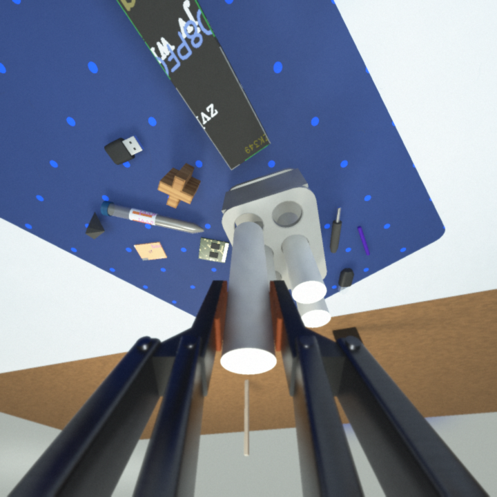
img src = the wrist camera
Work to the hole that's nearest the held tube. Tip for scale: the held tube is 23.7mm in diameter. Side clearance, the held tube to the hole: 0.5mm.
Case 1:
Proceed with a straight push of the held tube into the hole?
Yes. It's lined up and straight, so push it straight in.
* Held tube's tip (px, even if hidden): (248, 233)
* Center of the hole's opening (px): (248, 226)
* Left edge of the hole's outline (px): (234, 226)
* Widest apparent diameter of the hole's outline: 29 px
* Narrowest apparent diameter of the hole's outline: 24 px
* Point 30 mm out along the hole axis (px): (249, 247)
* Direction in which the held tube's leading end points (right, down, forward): [0.00, -0.61, 0.79]
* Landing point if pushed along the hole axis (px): (248, 226)
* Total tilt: 0°
